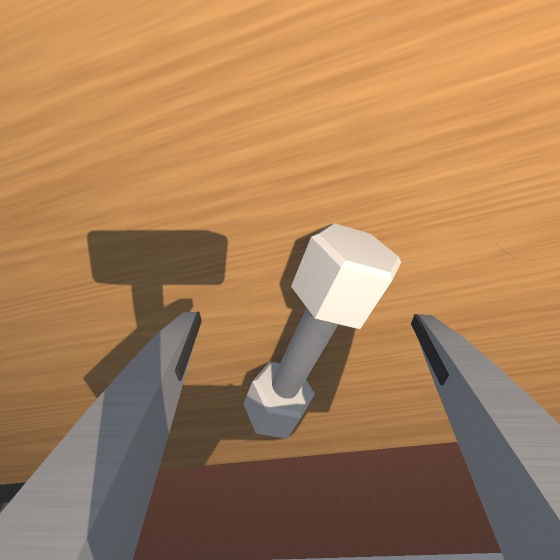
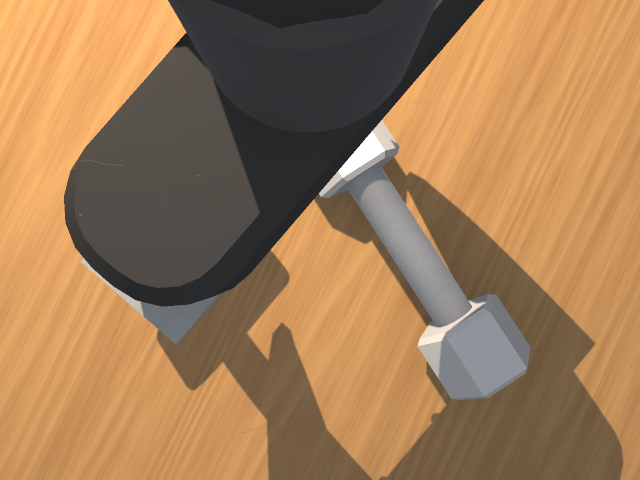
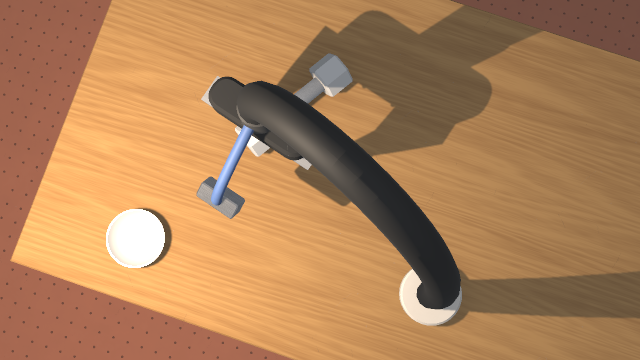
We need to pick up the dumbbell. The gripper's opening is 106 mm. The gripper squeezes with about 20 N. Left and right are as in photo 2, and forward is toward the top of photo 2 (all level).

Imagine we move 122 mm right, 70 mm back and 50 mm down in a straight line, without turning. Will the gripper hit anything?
Yes
